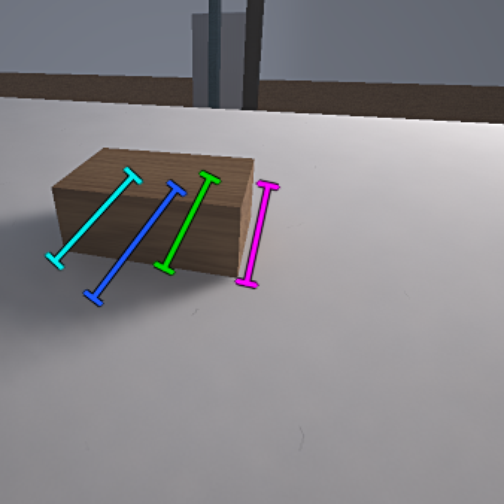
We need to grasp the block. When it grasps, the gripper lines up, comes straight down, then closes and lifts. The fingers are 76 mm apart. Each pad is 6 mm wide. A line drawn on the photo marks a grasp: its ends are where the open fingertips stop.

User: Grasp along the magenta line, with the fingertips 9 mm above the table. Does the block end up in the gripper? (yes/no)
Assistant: no
